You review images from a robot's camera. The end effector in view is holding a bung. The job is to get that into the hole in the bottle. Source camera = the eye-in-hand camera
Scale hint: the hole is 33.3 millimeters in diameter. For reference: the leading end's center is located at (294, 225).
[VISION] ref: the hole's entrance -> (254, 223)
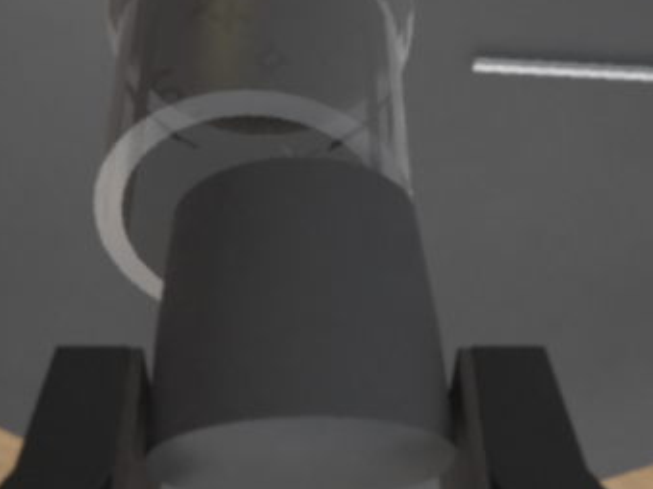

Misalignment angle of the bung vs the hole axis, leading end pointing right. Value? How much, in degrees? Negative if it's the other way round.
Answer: -2

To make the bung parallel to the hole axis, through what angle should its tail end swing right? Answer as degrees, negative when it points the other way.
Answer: -2

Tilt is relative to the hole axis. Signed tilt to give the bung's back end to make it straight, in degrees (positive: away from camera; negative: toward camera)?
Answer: -16°

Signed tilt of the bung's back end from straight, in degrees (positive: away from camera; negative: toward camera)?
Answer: +16°

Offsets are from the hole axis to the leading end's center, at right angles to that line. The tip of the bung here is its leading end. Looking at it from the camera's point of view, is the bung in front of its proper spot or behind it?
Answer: front

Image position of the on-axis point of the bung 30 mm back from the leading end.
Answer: (301, 464)

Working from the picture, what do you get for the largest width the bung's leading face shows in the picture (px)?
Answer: 241 px

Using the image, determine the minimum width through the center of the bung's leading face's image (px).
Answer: 122 px

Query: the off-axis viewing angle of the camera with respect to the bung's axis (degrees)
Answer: 61 degrees

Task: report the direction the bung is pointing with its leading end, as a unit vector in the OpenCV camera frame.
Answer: [-0.03, -0.96, 0.28]

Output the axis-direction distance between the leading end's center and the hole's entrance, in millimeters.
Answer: 4 mm

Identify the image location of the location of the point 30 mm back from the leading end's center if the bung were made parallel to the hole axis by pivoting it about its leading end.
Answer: (294, 431)

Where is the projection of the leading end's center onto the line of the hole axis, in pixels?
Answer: (253, 248)

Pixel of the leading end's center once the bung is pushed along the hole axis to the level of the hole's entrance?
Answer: (294, 200)

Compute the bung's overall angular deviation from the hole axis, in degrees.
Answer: 16 degrees
